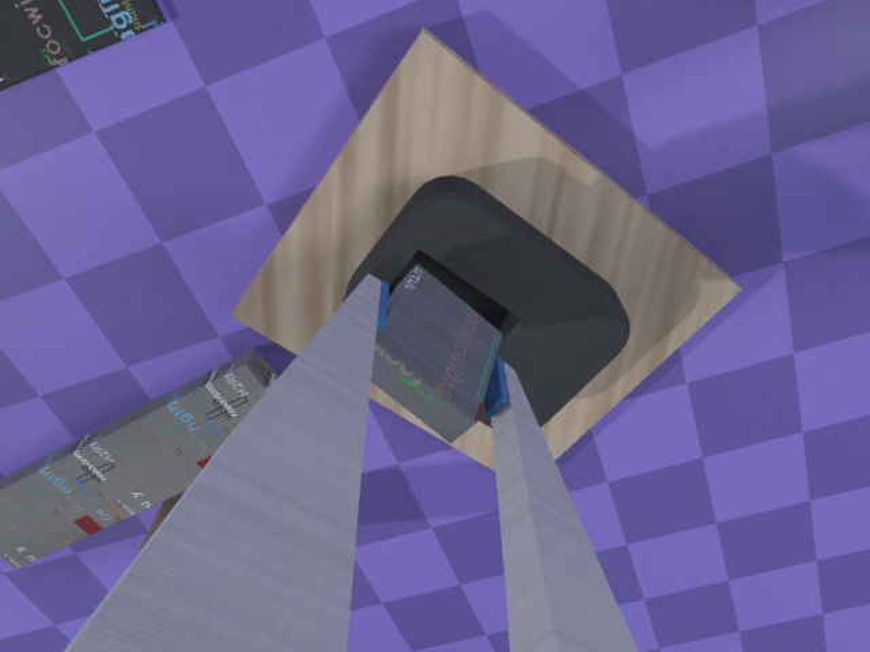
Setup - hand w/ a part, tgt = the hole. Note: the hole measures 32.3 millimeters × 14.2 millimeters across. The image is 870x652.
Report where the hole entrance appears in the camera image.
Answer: x=454, y=305

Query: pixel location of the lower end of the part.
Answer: x=450, y=309

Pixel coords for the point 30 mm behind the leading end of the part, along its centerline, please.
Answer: x=418, y=382

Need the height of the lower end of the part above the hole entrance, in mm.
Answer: 6.4 mm

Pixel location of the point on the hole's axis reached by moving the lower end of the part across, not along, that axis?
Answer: x=454, y=317

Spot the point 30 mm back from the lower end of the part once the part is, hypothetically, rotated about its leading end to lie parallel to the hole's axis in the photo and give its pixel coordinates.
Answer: x=452, y=379

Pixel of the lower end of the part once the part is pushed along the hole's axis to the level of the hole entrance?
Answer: x=449, y=296

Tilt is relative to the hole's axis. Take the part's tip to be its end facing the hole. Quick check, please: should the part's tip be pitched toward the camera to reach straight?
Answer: No

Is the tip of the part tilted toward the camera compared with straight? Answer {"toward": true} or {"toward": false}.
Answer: {"toward": true}

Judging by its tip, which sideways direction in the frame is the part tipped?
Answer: Right

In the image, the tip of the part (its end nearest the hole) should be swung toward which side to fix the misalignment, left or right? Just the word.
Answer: left

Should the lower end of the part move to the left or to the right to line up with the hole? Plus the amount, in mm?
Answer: right, 1.0 mm

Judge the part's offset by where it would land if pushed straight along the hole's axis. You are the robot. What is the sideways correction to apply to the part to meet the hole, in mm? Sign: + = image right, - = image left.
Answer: +1.0 mm

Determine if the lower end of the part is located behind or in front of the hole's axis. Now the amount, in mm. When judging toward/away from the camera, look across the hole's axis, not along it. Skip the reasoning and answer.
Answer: in front, 2.4 mm

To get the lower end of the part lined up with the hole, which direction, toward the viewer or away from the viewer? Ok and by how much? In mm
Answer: away, 2.4 mm

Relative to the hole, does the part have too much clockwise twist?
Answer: Yes.

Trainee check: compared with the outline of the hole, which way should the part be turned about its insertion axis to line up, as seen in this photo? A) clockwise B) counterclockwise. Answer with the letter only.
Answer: B

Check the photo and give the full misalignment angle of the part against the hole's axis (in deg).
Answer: 14°
